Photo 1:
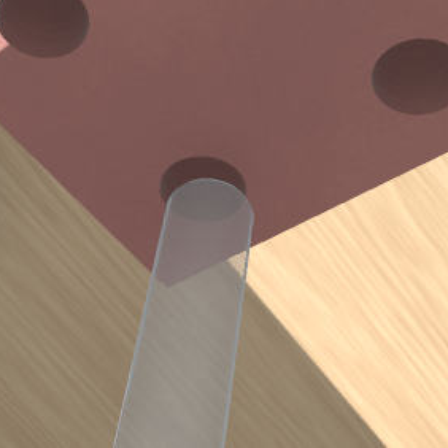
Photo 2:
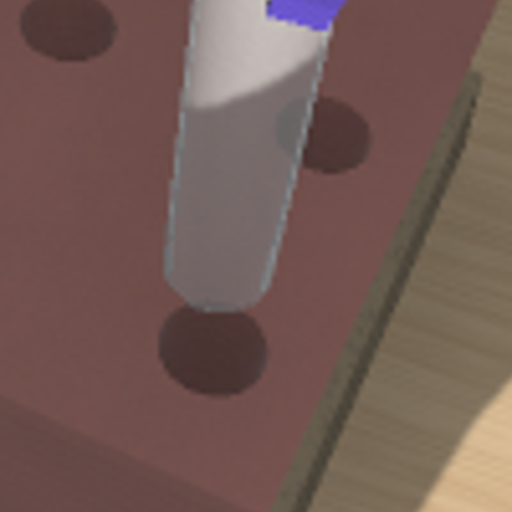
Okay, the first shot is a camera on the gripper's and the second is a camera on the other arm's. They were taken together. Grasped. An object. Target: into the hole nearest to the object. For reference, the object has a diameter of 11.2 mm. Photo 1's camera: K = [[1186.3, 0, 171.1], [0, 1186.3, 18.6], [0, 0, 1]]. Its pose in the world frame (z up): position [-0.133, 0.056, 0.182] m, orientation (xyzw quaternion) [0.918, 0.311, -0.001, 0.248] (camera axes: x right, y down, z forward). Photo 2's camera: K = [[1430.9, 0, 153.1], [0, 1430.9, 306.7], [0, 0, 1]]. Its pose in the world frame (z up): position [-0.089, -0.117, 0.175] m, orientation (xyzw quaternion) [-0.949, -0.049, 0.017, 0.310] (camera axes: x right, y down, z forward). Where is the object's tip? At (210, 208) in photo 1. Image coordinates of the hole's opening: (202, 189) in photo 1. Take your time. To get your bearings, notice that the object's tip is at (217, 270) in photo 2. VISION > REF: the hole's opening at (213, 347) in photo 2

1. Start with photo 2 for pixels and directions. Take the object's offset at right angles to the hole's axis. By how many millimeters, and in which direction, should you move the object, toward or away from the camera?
3.9 mm toward the camera
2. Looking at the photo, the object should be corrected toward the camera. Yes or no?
Yes
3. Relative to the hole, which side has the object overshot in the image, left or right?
Left
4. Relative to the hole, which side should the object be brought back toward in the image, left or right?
Right
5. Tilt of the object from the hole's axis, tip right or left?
Right
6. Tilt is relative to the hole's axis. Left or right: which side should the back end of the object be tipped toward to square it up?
Right
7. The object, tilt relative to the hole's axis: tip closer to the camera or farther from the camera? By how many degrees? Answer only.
2.6 deg farther
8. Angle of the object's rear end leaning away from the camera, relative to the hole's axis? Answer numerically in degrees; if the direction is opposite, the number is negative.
-2.6
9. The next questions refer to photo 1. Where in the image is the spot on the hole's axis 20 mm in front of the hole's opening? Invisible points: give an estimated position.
(194, 300)
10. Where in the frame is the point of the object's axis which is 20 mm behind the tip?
(189, 327)
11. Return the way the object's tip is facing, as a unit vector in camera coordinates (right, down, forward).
[0.15, -0.55, 0.83]
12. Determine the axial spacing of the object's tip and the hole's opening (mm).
8.1
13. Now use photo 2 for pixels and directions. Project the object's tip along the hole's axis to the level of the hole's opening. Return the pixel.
(205, 313)
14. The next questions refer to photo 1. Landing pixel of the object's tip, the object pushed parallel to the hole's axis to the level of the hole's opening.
(213, 167)
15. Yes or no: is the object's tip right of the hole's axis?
Yes
